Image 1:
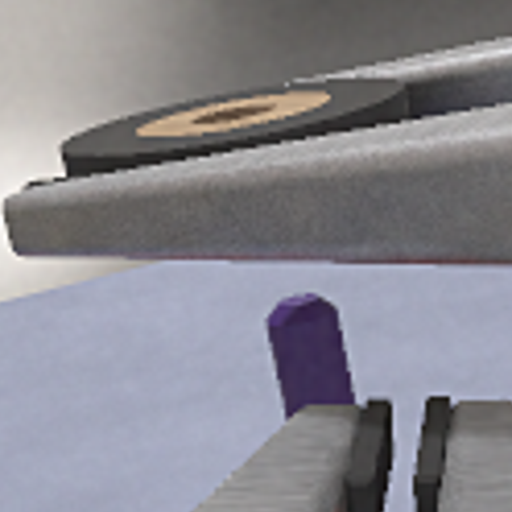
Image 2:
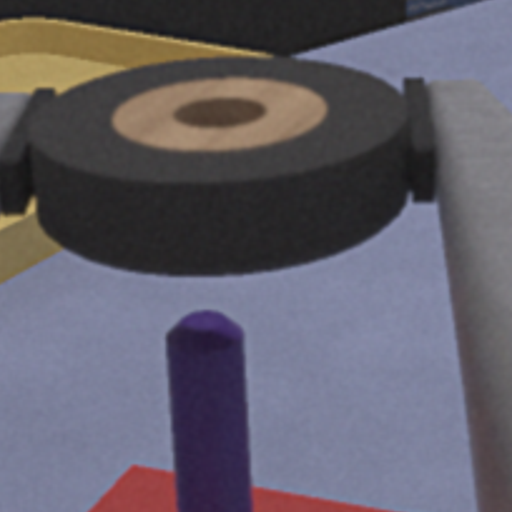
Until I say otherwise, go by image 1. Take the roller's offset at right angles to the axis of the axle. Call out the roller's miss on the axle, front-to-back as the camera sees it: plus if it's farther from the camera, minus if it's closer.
+4 mm
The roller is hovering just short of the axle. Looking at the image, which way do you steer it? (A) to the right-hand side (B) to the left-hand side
A
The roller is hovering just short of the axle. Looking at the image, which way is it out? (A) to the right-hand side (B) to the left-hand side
B
